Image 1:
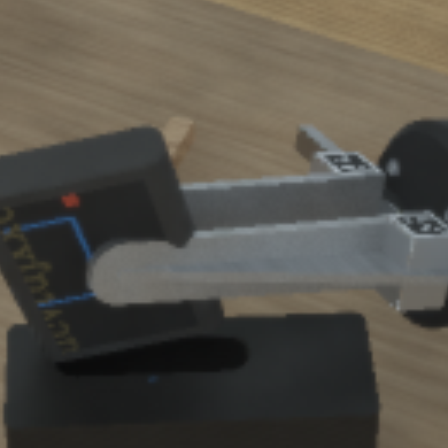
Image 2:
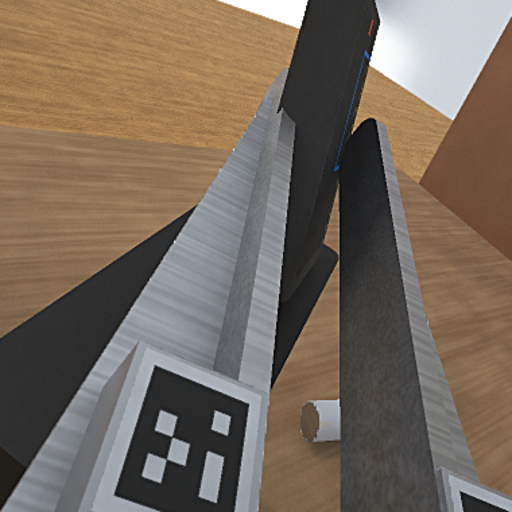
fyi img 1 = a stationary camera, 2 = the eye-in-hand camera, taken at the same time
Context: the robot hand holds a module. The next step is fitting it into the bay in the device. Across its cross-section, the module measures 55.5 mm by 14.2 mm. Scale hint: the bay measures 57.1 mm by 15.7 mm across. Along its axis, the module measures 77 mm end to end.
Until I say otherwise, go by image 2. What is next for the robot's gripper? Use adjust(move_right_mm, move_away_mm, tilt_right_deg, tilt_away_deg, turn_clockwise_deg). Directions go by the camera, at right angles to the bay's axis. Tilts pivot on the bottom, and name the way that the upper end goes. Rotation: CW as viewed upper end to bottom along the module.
adjust(-4.6, -4.8, 13, -14, 1)
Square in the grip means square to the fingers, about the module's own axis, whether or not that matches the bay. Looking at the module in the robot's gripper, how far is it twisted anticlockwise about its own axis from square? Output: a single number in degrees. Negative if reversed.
-26
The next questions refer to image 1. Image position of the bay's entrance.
(151, 354)
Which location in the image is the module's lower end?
(132, 329)
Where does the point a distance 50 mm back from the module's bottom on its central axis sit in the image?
(87, 226)
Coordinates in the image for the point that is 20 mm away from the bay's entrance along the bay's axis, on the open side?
(149, 302)
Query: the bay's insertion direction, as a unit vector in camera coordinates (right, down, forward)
[-0.03, 0.68, 0.73]
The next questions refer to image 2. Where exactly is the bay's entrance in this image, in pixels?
(251, 289)
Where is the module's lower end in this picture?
(281, 267)
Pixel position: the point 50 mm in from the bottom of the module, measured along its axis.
(328, 89)
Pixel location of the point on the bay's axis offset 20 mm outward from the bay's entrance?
(283, 226)
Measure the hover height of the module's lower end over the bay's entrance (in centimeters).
0.7 cm
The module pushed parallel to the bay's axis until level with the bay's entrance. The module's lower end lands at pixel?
(271, 288)
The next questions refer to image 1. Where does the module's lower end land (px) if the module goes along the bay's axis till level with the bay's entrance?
(133, 346)
